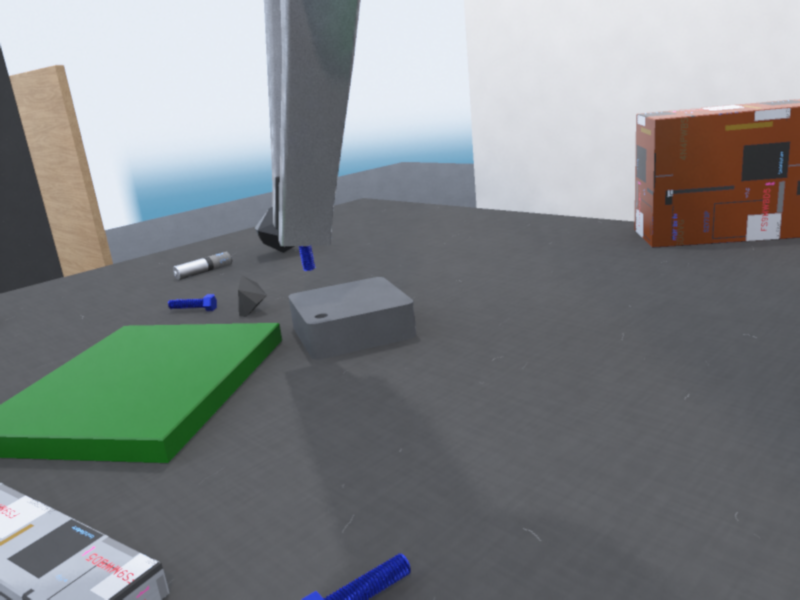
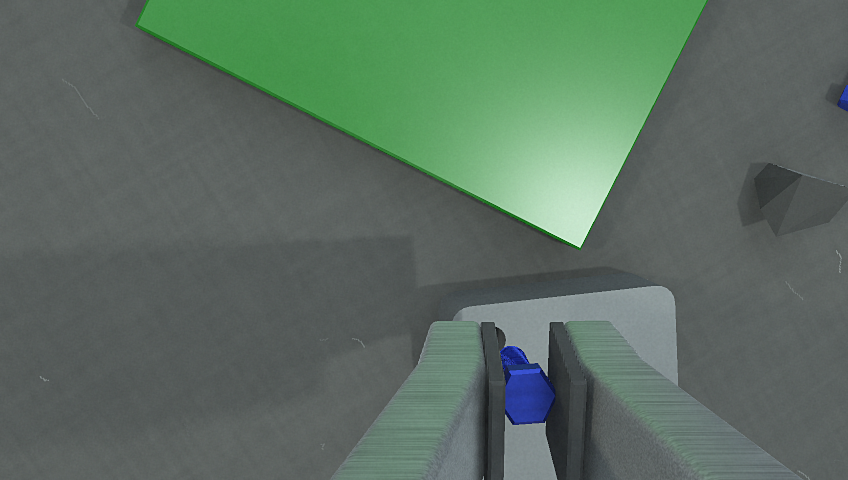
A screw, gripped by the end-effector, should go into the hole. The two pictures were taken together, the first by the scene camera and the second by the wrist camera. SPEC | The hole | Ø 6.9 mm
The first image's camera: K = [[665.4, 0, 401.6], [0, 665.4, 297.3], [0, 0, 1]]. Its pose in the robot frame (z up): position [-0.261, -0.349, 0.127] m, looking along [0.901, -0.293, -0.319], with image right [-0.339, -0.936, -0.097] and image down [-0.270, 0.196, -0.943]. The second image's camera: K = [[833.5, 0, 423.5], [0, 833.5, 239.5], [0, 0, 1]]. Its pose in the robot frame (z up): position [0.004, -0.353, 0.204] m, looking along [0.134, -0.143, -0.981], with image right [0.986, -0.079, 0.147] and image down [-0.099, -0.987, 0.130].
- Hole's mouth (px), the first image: (321, 315)
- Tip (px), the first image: (309, 268)
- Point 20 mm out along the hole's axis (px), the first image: (315, 277)
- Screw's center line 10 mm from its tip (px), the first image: (305, 249)
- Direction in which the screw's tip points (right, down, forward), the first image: [0.11, 0.87, 0.47]
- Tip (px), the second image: (511, 359)
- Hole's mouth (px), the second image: (491, 340)
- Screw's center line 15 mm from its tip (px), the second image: (518, 377)
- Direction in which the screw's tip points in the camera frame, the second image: [0.01, -0.08, 1.00]
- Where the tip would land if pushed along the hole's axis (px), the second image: (484, 330)
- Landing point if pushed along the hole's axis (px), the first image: (316, 317)
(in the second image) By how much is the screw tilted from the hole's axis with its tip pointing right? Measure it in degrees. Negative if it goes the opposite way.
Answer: 9.2
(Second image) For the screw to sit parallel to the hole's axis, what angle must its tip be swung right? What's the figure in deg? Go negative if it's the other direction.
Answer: -9.2
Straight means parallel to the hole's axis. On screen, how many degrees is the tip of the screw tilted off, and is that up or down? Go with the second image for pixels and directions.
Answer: 3.2°, down
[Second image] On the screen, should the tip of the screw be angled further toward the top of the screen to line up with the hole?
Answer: Yes
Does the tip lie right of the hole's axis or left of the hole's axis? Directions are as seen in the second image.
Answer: Left
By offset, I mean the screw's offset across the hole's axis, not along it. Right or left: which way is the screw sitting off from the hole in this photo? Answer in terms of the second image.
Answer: left
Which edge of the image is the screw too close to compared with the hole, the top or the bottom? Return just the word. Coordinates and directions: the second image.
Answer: top
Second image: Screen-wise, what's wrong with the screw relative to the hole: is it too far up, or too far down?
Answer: It's too far up on the screen.
